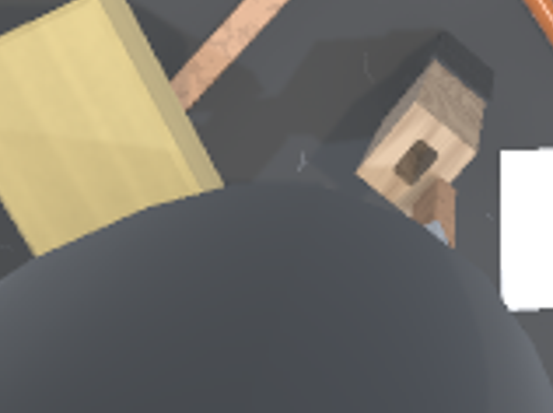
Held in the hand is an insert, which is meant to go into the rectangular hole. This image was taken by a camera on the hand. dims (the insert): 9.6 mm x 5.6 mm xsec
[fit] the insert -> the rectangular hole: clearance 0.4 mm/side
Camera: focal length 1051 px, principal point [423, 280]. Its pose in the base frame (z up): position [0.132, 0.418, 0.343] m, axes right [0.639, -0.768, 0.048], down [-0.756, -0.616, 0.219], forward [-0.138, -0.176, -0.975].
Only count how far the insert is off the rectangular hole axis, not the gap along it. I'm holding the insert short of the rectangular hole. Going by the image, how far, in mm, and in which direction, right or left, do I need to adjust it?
7 mm, left
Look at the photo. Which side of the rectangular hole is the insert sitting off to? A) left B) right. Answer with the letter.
B
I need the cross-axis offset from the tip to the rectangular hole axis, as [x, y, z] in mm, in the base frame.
[1.0, 7.6, 0.2]
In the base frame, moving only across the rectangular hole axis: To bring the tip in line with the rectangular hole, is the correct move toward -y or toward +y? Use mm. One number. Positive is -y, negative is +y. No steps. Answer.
-8
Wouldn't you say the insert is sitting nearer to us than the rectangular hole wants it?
No
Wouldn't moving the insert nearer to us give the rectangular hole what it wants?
Yes
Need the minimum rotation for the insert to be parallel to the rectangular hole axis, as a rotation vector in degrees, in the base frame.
[-1, -3, 0]
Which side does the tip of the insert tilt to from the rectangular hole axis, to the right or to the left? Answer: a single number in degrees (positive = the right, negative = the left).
-2.2
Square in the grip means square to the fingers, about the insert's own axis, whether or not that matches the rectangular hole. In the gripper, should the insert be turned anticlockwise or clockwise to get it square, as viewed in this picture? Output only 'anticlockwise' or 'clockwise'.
clockwise
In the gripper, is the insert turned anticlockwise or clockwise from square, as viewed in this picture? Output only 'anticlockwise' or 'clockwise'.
anticlockwise
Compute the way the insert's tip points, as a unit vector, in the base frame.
[0.15, 0.02, -0.99]
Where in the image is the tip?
[434, 198]
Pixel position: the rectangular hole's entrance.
[415, 163]
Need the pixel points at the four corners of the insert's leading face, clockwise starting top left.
[438, 175], [457, 190], [429, 221], [411, 205]
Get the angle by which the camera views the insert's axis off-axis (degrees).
15.7
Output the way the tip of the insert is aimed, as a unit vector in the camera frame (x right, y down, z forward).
[0.04, -0.34, 0.94]
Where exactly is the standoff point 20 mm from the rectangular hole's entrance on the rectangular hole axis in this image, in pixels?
[406, 187]
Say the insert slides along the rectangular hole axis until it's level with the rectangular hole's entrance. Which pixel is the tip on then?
[437, 186]
